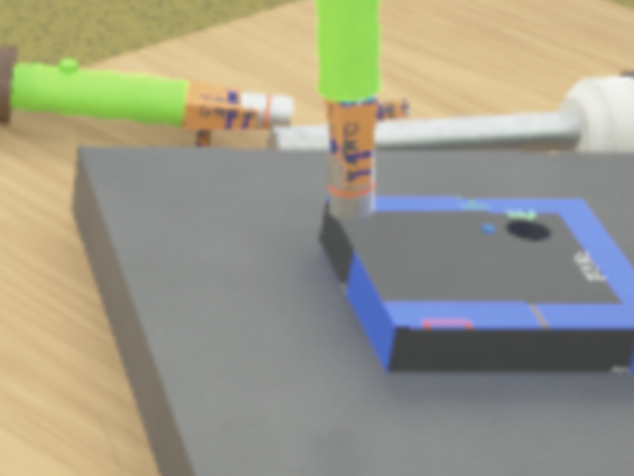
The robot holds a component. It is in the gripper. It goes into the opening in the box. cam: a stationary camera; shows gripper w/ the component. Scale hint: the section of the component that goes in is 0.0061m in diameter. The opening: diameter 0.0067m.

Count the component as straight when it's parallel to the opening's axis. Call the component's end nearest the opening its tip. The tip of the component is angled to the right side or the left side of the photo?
It is angled to the right side.

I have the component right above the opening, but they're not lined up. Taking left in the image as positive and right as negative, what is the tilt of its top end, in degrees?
10°

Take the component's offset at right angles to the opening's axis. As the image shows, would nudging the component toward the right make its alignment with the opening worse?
No

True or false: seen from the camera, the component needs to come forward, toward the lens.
False

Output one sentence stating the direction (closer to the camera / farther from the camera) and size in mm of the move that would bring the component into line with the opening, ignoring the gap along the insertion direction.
Move it 34.1 mm farther from the camera.
